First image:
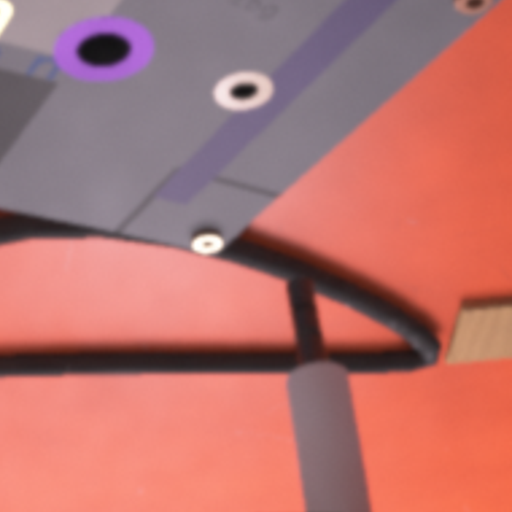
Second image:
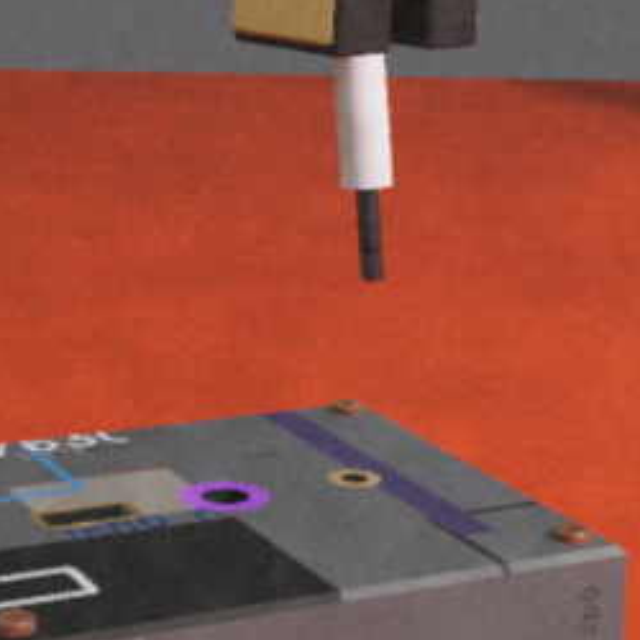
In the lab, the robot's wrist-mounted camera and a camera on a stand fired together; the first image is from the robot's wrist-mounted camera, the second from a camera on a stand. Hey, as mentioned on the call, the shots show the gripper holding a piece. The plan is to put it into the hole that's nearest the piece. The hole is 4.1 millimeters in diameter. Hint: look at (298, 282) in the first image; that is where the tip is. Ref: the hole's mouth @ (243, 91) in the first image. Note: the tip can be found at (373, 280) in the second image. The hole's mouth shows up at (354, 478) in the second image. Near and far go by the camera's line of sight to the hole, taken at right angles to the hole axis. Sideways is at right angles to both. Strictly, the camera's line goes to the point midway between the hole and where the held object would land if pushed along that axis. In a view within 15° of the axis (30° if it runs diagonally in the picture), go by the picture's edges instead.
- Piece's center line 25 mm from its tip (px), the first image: (331, 464)
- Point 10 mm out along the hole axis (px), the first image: (256, 151)
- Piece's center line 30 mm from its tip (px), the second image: (359, 77)
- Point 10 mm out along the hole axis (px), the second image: (357, 411)
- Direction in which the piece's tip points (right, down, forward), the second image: [0.07, 1.00, 0.00]
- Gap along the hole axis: 29.4 mm
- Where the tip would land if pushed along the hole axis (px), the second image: (364, 475)
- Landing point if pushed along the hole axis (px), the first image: (259, 92)
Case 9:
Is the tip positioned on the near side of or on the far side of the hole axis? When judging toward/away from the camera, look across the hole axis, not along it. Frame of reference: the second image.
Far side
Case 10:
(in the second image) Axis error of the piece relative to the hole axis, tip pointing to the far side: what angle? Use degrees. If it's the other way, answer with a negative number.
-3.0
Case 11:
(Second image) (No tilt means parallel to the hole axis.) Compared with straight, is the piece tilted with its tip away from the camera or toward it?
It's tilted with its tip toward the camera.
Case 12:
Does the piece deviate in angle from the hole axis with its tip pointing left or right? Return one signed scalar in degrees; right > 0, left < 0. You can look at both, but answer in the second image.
+6.2
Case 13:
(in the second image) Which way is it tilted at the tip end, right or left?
right
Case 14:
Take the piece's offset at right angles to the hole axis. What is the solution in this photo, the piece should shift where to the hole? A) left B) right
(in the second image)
A
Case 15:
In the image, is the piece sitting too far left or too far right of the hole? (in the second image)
Right
